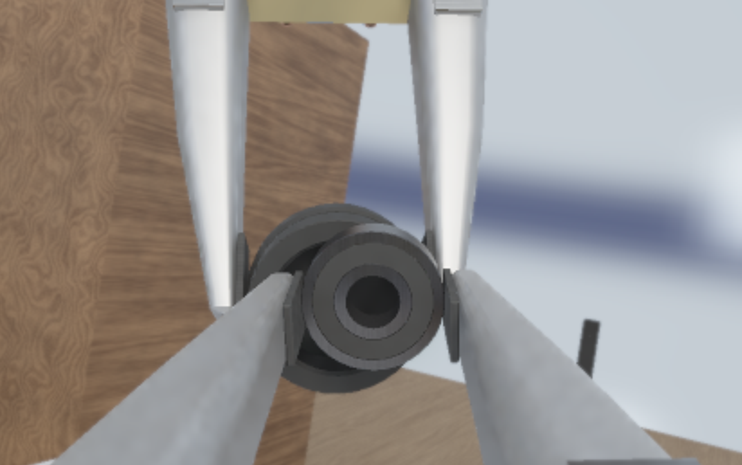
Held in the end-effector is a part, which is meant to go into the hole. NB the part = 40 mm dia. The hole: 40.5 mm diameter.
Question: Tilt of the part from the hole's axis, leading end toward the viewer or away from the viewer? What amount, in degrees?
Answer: away, 1 degree
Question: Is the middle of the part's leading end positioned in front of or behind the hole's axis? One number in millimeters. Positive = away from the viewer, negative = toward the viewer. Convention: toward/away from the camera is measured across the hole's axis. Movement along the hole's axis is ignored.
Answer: -4.8
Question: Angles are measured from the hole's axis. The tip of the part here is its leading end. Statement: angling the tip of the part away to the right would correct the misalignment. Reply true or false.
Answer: false
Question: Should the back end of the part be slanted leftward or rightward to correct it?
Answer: It should be slanted rightward.
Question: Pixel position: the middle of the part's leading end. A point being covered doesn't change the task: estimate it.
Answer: [373, 290]
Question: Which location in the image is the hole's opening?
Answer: [338, 309]
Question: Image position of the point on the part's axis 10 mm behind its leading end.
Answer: [373, 299]
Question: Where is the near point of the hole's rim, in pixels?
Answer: [325, 244]
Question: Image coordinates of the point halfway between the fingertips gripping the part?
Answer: [373, 297]
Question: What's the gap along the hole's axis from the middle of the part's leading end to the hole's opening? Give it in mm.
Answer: 3.9 mm
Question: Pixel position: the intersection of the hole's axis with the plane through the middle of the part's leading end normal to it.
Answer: [339, 313]
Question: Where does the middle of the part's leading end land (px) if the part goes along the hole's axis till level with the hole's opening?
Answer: [372, 286]
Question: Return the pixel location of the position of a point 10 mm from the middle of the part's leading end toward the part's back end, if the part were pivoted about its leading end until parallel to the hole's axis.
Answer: [376, 299]
